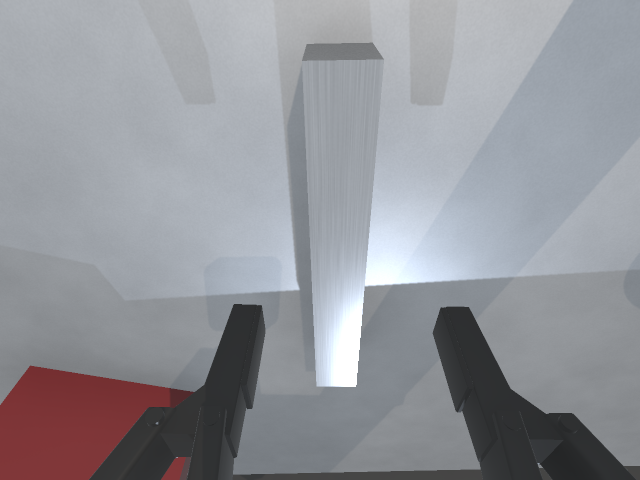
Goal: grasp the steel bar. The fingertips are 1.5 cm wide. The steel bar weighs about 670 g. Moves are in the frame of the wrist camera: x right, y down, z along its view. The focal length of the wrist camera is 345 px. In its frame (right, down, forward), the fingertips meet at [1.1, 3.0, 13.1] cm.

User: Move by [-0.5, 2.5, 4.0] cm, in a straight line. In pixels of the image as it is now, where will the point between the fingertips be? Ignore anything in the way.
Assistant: [332, 351]

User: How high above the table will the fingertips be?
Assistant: 2.2 cm

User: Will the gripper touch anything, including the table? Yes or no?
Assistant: No

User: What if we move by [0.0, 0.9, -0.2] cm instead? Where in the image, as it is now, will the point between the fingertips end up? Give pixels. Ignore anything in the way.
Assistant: [350, 343]

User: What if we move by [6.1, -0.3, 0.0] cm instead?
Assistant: [509, 311]

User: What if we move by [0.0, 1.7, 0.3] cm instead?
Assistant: [349, 360]

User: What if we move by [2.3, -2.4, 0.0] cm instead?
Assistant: [410, 255]
